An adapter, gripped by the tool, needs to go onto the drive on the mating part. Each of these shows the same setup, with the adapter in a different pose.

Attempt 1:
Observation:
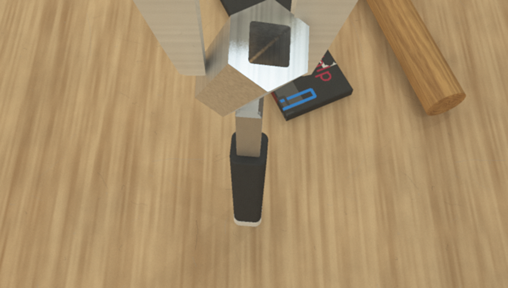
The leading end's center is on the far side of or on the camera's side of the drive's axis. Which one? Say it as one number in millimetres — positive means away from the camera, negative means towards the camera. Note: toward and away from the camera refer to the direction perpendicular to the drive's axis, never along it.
0.8

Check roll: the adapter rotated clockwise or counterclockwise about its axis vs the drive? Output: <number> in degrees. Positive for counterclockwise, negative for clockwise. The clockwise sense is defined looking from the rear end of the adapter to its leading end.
4.8

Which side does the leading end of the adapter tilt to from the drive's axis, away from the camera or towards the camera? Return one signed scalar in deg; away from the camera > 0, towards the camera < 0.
21.6
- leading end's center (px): x=224, y=83
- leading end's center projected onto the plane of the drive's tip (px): x=225, y=101

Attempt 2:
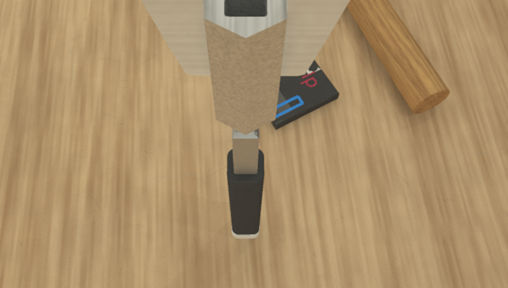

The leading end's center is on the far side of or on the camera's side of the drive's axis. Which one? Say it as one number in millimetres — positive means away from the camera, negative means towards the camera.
0.0

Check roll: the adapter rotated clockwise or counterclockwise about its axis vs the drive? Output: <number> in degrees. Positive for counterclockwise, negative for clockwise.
0.0

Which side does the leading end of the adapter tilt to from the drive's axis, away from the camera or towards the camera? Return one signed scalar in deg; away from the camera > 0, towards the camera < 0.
0.0
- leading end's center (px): x=245, y=105
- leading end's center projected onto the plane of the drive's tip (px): x=245, y=124

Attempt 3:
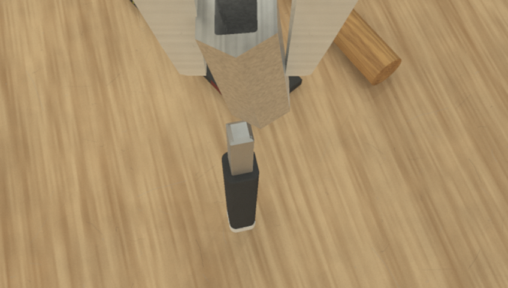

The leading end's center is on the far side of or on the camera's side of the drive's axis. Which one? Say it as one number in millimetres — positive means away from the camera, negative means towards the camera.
-1.7

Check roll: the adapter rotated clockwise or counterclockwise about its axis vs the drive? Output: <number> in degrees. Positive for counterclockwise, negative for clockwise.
-12.0

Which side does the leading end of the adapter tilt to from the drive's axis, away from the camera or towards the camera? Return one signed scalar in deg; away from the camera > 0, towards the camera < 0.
6.4
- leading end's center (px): x=260, y=97
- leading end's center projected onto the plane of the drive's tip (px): x=257, y=134

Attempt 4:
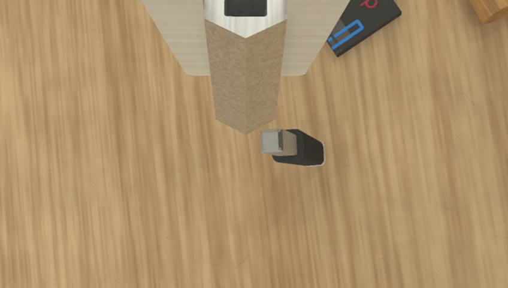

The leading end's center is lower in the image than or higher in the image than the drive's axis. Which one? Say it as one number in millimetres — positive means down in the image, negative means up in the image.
-8.6

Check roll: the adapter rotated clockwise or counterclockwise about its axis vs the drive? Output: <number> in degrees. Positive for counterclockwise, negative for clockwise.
0.3

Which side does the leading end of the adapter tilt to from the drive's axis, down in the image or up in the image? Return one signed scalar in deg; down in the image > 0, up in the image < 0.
21.3
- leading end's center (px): x=245, y=105
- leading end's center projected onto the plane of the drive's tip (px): x=271, y=118

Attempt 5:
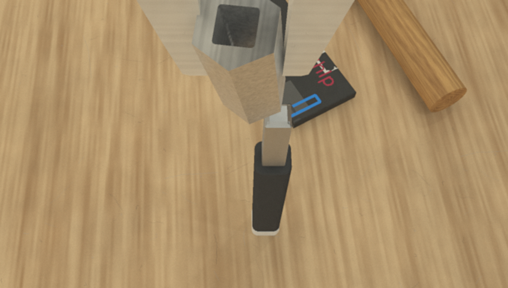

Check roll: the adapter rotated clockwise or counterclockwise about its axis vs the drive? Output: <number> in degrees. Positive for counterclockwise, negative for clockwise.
-9.4

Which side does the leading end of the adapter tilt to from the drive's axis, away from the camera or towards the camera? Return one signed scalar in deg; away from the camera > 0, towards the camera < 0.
14.7
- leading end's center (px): x=254, y=92
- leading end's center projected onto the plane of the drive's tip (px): x=253, y=112

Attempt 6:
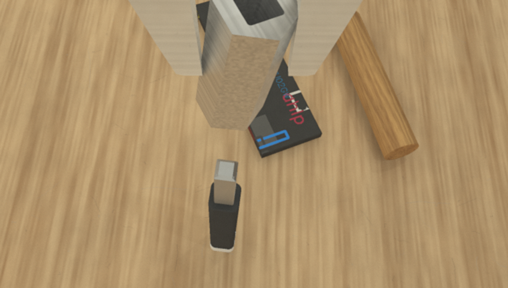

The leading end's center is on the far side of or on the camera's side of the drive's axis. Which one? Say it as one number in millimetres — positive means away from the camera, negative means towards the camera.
0.1

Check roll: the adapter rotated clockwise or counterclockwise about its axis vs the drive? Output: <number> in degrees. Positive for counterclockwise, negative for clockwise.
35.1

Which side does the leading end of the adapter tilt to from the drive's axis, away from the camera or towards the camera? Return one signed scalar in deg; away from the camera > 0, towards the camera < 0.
0.9
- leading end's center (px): x=229, y=103
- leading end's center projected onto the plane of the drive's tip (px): x=226, y=168

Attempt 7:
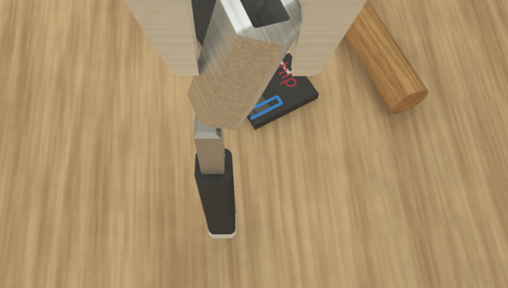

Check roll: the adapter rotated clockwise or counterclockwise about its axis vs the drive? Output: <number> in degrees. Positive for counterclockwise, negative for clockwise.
25.4

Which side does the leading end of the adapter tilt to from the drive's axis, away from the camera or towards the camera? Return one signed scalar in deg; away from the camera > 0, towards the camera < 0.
4.4
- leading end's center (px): x=221, y=101
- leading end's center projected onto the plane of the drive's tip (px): x=222, y=122

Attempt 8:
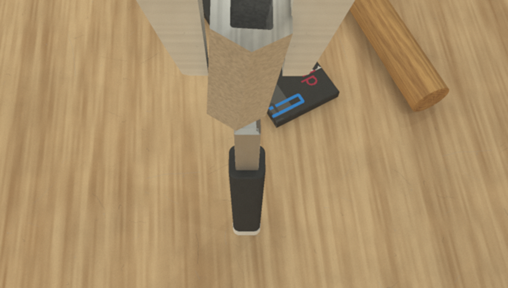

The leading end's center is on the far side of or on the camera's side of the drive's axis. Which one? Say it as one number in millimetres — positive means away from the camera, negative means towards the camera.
-0.3

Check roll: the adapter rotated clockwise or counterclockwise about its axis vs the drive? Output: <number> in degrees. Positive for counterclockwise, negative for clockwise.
0.0

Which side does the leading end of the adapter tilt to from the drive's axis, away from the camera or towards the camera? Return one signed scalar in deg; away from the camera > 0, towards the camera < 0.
5.6
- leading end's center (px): x=236, y=99
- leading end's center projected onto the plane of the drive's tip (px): x=237, y=121
